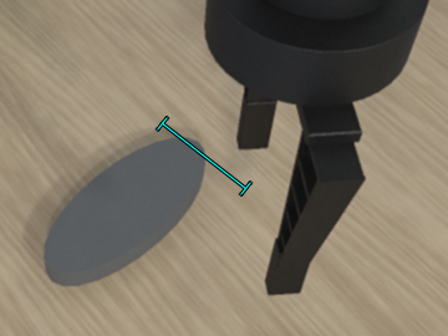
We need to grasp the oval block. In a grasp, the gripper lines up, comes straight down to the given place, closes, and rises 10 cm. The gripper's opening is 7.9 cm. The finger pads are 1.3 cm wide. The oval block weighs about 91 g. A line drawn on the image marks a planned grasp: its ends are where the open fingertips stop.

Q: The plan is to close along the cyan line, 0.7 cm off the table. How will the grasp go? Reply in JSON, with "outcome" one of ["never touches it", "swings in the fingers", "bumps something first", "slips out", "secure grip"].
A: {"outcome": "slips out"}
